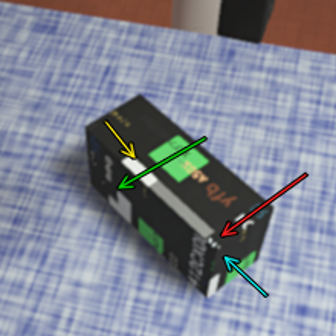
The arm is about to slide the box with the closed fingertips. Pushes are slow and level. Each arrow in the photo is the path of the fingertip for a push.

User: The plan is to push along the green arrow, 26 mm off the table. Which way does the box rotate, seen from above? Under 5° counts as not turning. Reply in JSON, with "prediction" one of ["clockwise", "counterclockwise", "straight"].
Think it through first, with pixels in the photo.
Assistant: The push goes from (204, 138) to (119, 187).
In the photo, it goes mostly left.
The center of mass is at (173, 194).
The push's line passes above the center of mass.
Pushing left, above the center of mass, turns it counterclockwise.
Answer: {"prediction": "counterclockwise"}
